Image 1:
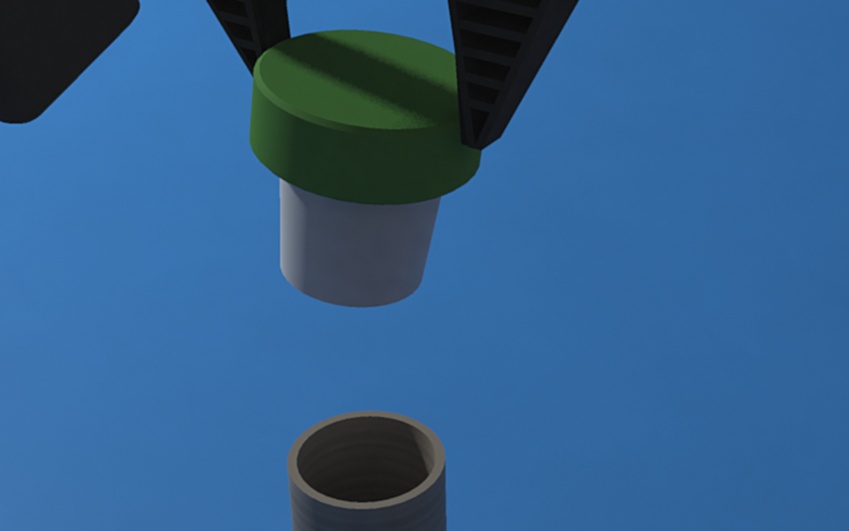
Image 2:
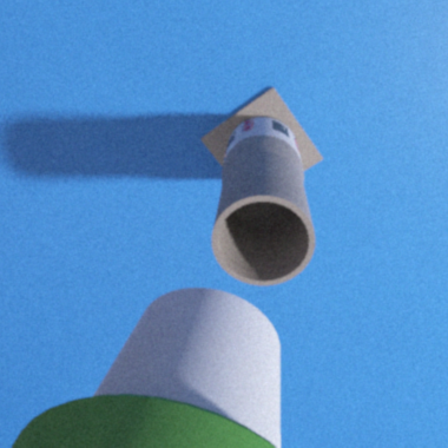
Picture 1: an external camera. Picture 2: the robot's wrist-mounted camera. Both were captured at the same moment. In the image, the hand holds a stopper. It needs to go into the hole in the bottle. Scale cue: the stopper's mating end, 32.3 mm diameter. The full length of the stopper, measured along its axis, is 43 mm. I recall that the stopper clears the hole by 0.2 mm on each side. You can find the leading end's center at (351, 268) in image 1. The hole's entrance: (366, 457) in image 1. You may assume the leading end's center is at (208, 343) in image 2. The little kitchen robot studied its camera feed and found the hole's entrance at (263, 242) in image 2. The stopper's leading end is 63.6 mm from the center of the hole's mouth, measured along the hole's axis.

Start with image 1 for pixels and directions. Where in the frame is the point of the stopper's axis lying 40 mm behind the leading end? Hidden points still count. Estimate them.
(371, 90)
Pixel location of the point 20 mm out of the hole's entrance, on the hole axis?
(362, 388)
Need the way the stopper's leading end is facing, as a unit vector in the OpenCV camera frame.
[-0.12, 0.85, 0.52]
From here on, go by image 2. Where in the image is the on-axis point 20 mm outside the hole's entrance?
(263, 276)
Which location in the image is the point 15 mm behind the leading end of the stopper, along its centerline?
(188, 414)
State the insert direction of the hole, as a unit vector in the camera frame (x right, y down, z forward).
[0.02, -0.36, 0.93]
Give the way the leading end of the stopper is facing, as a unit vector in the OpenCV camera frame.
[0.13, -0.43, 0.89]
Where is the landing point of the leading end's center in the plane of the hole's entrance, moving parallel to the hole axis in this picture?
(229, 203)
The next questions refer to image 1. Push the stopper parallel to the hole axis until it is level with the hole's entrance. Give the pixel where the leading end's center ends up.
(364, 510)
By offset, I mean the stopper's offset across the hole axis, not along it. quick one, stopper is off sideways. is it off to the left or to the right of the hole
to the left
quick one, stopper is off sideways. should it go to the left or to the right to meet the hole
to the right
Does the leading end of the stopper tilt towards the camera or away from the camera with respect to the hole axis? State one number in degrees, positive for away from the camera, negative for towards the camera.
0.8
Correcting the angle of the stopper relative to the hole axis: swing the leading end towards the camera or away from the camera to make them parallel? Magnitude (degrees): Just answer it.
towards, 0.8°
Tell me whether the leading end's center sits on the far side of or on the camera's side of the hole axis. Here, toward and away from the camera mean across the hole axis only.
camera's side
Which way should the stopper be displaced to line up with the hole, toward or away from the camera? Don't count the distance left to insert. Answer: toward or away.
away
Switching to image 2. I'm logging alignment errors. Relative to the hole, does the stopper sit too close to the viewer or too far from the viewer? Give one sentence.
It sits too close to the viewer.
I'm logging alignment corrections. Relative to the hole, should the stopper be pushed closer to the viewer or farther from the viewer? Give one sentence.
It should be pushed farther from the viewer.
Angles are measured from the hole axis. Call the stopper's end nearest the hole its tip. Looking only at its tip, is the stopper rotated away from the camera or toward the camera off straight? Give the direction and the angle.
Toward the camera, 5.0°
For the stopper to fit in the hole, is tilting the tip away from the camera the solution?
Yes
